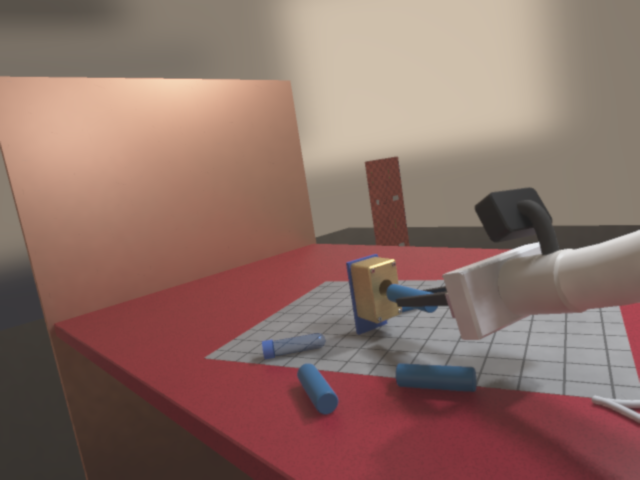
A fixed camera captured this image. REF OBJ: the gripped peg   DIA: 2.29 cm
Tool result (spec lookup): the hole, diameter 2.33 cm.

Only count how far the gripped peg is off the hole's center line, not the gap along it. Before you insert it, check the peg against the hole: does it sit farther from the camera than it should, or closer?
Farther
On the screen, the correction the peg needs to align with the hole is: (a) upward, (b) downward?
(a) upward
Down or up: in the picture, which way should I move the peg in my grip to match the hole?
up
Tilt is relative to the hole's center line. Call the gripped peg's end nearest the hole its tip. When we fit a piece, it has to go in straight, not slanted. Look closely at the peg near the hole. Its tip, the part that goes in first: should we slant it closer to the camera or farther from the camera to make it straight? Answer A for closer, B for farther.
A
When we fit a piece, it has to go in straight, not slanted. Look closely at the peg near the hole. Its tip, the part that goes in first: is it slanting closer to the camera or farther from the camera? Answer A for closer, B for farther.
B
